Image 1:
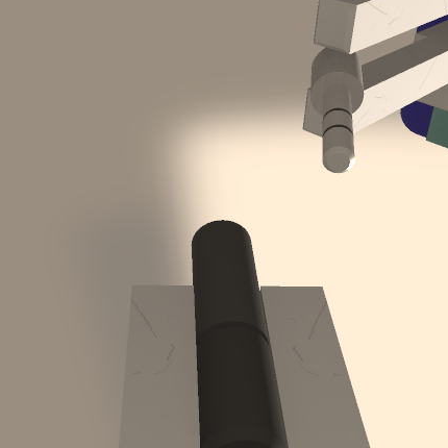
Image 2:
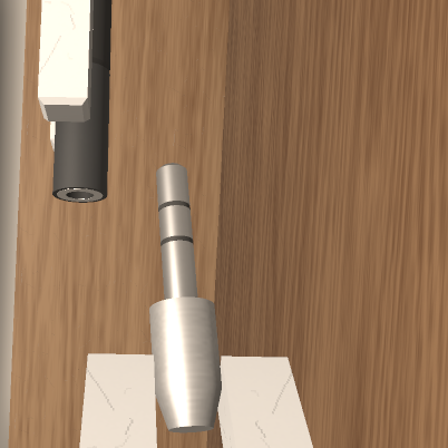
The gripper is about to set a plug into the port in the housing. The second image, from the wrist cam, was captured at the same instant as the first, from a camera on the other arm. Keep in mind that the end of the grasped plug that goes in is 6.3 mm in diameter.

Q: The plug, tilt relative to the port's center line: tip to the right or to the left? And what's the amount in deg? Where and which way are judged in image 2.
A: 3° left

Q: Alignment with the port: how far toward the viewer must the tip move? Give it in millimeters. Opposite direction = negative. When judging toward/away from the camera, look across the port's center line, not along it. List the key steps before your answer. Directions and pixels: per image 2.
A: Image 2: tip at [171, 168], port at [79, 195]
Image 1: tip at [338, 162], port at [221, 244]
Let g be the gap along the axis, d the offset away from image 2's camera, and s the offset to the right in image 2
s ≈ 20.0 mm
In image 2 it looks -6.2 mm out along the axis: 0.96 g + 0.28 d - 0.02 s = -6.2
In image 1 it looks 25.0 mm across the axis (right is positive): -0.99 d + 0.12 s = 25.0
Solving: g = 0.6 mm, d = -22.8 mm
Answer: -22.8

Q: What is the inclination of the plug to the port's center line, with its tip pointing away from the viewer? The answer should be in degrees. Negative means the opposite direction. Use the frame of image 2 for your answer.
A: +11

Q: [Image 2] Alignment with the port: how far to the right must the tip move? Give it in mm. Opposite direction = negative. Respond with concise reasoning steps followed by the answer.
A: Tip at [171, 168], port at [79, 195]
Gap along the axis ≈ 0.6 mm
Pushed straight in, it lands at [171, 165]
Its miss has a component of 90.3 px to the right
Scale that way ≈ 4.52 px/mm
Offset = 90.3 / 4.52 = 20.0 mm
Answer: -20.0
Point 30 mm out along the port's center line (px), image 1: [214, 175]
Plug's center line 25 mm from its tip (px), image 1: [337, 105]
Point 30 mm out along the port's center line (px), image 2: [75, 321]
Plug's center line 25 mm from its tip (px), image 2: [179, 282]
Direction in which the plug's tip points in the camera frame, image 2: [-0.04, -0.93, 0.38]
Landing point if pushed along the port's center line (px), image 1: [339, 163]
